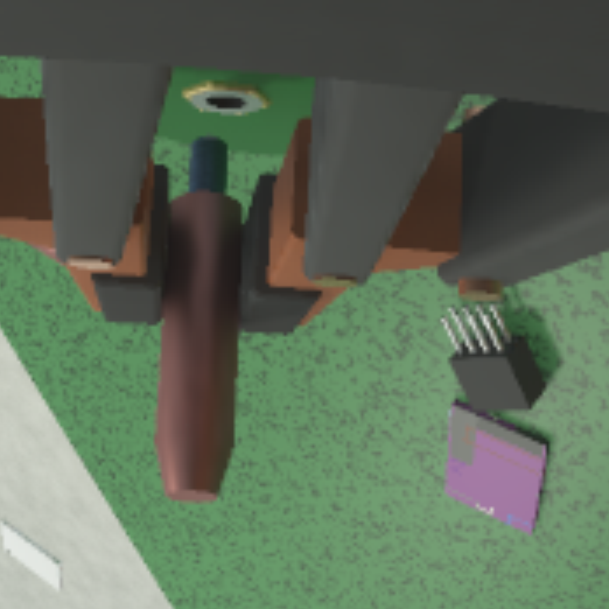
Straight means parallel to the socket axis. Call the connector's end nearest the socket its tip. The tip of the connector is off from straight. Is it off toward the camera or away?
away
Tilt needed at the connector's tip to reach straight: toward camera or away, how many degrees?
Toward, 14°
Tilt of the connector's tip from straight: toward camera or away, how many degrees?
Away, 14°
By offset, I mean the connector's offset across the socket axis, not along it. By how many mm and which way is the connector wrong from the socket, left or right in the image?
2 mm left
